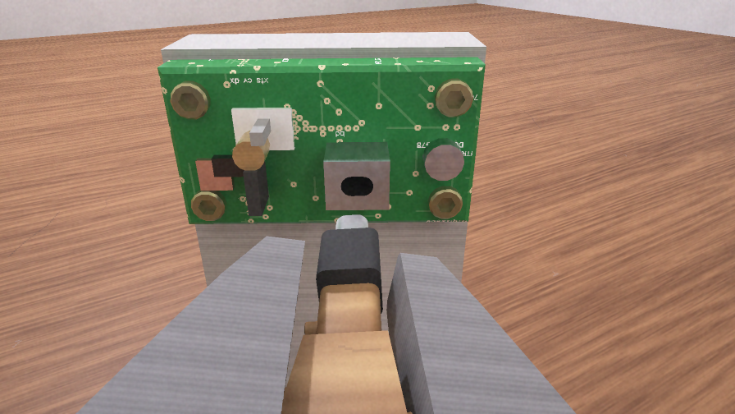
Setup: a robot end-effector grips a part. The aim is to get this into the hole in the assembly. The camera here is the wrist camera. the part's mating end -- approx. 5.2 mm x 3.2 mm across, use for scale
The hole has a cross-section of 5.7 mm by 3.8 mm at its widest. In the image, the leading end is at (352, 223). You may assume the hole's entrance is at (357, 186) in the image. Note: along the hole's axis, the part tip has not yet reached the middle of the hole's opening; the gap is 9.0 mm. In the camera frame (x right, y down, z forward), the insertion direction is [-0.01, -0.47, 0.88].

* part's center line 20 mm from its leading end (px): (349, 304)
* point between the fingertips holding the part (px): (347, 272)
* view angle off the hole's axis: 26°
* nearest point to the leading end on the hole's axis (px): (356, 211)

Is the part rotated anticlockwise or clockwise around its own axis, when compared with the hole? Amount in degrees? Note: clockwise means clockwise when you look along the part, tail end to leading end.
3° anticlockwise

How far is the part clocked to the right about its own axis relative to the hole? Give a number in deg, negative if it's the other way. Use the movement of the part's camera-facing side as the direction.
-3

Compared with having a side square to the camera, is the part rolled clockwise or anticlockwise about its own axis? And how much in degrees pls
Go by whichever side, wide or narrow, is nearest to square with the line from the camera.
6° anticlockwise

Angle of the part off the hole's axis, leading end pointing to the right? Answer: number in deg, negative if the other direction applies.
0

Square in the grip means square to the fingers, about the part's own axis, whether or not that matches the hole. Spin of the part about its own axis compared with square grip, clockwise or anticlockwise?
anticlockwise

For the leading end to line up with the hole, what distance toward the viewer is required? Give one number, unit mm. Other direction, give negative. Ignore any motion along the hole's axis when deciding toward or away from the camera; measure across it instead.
2.2

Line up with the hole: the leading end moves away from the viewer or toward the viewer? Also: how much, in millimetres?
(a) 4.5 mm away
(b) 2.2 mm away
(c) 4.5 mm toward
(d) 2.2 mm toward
d
